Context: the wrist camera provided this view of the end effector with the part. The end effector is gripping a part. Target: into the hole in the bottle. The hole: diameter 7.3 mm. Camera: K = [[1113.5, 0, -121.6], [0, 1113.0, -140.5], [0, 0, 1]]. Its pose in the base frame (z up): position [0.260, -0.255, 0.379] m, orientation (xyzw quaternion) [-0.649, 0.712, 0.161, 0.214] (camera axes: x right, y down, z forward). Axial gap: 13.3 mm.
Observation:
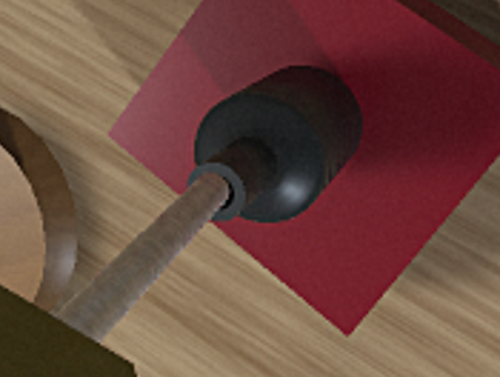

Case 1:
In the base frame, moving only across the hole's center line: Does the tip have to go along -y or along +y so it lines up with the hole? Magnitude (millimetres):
+y, 3 mm
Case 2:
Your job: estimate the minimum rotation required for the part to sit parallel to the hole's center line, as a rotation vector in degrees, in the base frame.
[-1, 2, 0]
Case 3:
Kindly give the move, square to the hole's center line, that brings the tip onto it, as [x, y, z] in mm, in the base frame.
[-3.3, 3.1, 0.0]
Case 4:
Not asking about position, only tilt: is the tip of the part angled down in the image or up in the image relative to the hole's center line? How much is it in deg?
Up, 2°
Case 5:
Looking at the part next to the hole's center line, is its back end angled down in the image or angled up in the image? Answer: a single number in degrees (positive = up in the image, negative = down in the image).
-2
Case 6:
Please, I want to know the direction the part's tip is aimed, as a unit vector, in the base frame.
[0.03, 0.02, -1.00]
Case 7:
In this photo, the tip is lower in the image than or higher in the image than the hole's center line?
Higher
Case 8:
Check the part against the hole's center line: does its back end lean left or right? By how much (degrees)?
Right, 1°
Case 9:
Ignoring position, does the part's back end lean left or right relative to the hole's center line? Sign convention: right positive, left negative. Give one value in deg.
1
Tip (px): (212,189)
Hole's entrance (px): (215,192)
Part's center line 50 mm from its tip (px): (135,268)
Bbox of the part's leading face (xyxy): [196, 172, 229, 205]
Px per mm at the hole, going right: 5.1
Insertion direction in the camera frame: [0.51, 0.05, 0.86]
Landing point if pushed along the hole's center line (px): (229,175)
